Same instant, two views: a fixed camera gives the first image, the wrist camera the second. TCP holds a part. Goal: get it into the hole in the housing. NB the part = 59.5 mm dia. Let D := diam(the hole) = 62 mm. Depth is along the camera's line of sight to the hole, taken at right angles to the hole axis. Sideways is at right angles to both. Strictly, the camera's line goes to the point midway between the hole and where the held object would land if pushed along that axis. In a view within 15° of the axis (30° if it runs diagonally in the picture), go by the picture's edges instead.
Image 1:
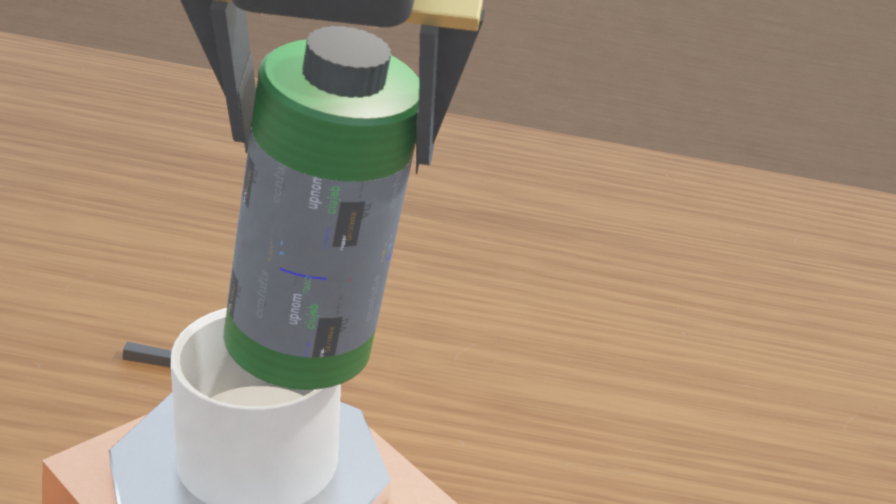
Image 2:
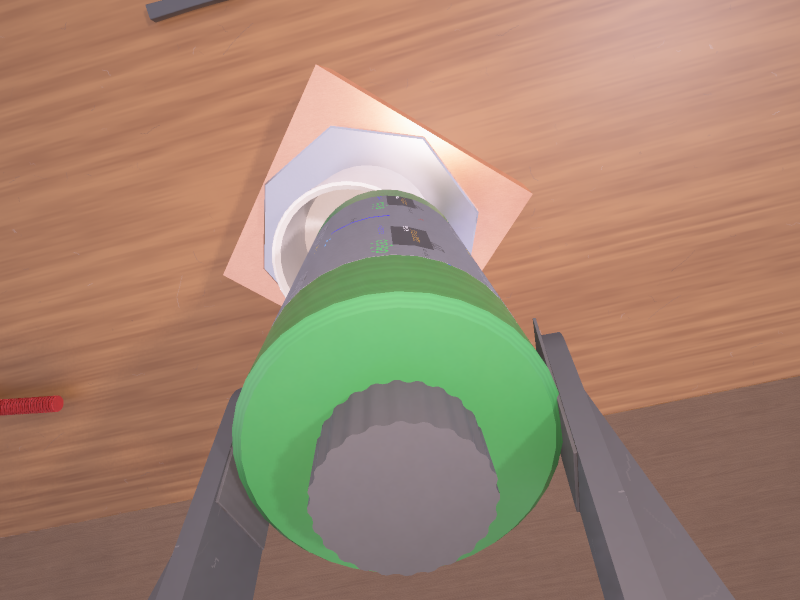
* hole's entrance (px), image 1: (256, 353)
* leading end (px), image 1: (297, 343)
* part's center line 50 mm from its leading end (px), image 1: (314, 243)
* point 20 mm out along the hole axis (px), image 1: (256, 314)
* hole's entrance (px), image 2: (350, 263)
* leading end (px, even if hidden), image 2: (386, 262)
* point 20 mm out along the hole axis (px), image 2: (341, 278)
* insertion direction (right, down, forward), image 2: [0.08, -0.36, 0.93]
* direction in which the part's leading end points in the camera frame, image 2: [-0.04, -0.34, 0.94]
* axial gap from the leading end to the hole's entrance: 8.3 mm
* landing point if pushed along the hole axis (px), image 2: (388, 257)
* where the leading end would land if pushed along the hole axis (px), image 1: (296, 360)

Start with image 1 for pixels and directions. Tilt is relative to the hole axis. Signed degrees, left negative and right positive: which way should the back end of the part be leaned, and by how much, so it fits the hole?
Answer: -7°

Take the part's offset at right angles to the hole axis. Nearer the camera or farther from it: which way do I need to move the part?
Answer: Farther from it.

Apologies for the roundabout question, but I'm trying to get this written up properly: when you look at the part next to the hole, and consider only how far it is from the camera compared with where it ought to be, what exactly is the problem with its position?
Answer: It's too close to the camera

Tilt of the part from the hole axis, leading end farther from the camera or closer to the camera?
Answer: farther

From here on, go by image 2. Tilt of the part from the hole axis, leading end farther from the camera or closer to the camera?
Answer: farther

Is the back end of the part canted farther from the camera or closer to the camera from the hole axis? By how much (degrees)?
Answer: closer, 4°
